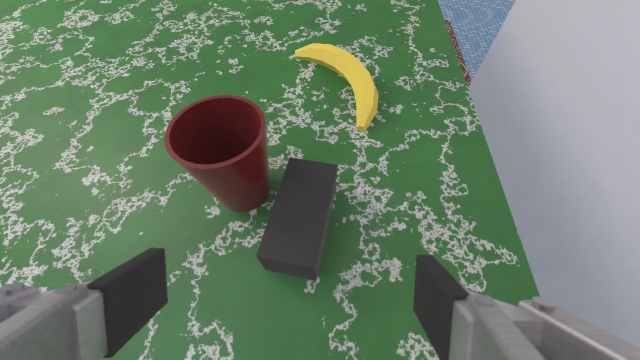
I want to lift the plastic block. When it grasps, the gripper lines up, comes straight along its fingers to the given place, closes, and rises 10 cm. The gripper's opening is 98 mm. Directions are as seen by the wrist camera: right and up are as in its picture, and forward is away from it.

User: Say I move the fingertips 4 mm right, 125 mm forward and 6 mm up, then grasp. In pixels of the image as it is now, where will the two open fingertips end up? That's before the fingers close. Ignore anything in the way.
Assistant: (253, 217) and (367, 220)

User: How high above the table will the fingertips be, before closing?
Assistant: 24 mm

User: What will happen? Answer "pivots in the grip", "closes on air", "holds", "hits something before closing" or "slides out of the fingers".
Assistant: holds

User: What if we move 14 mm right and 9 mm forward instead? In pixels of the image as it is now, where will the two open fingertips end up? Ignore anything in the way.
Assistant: (210, 268) and (438, 274)

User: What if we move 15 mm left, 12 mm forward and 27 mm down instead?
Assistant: (147, 328) and (369, 335)
